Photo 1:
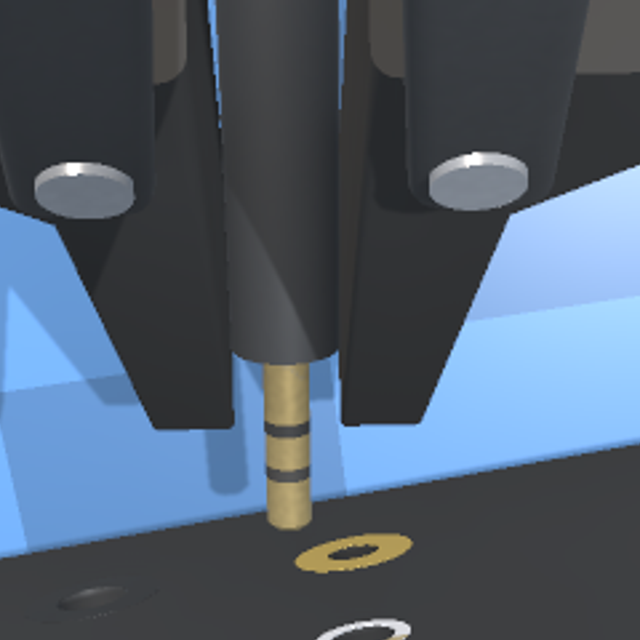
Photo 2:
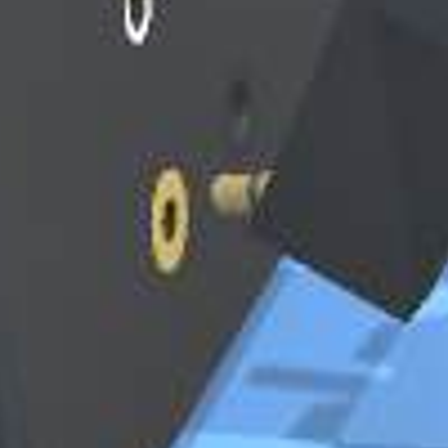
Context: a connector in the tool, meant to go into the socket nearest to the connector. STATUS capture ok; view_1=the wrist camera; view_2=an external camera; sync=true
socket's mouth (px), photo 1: (353, 552)
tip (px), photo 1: (289, 524)
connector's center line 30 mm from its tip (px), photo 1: (279, 107)
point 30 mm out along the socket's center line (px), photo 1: (286, 143)
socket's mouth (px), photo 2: (169, 220)
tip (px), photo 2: (217, 194)
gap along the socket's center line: 3.2 mm
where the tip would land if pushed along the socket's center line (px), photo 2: (184, 192)
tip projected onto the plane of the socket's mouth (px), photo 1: (296, 563)
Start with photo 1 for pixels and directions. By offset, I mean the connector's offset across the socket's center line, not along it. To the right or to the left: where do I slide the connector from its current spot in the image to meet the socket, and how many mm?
To the right, 4.6 mm
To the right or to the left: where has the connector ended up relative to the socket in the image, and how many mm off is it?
To the left, 4.6 mm
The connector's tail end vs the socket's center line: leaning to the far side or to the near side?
near side
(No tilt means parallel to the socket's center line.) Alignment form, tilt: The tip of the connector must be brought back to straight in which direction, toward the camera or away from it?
The tip must be brought back 10.6° toward the camera.
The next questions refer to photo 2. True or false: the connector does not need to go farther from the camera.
True
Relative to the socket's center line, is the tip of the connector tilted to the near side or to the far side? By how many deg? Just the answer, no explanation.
far side, 13.0 degrees
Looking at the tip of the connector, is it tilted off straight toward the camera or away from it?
Away
